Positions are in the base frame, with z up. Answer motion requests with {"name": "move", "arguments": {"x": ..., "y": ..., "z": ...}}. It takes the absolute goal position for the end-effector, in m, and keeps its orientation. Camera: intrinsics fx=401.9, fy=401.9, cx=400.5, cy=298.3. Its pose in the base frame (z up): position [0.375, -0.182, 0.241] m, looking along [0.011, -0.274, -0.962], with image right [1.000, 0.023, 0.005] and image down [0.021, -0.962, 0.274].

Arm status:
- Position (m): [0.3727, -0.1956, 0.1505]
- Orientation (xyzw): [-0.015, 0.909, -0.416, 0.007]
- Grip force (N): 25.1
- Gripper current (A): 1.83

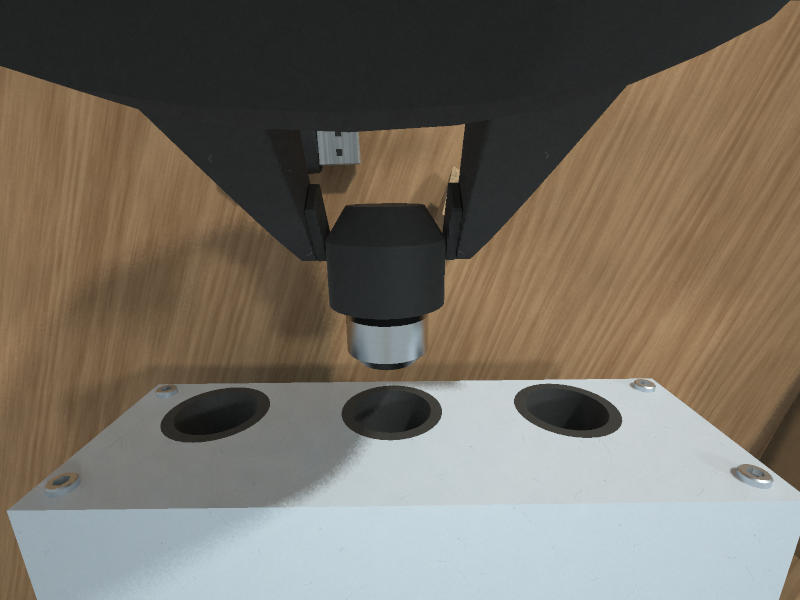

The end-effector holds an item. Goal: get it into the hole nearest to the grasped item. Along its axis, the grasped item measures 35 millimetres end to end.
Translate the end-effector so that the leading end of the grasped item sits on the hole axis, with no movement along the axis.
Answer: {"name": "move", "arguments": {"x": 0.3733, "y": -0.1956, "z": 0.1488}}
